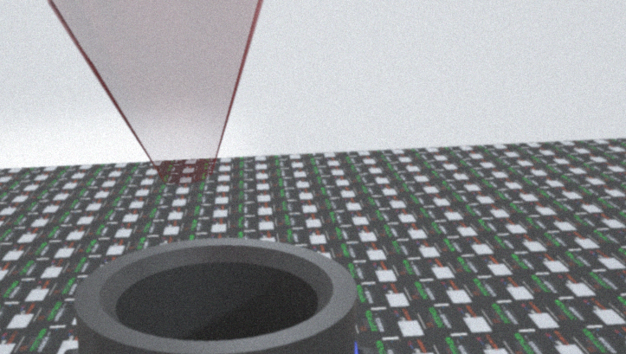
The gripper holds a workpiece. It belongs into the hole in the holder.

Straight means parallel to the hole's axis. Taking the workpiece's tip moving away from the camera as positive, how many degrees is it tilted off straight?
3.4°
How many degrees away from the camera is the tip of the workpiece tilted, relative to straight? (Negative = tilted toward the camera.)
3.4°
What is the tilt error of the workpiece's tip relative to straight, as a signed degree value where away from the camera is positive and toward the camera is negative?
+3.4°
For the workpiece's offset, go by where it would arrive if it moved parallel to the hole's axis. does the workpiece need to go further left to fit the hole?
no
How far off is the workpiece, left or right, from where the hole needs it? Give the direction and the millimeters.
3.5 mm left
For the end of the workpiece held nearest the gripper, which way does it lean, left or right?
left
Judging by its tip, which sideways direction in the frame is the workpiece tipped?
Right
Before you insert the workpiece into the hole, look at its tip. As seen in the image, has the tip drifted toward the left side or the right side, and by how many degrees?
The right side, 5.5 degrees
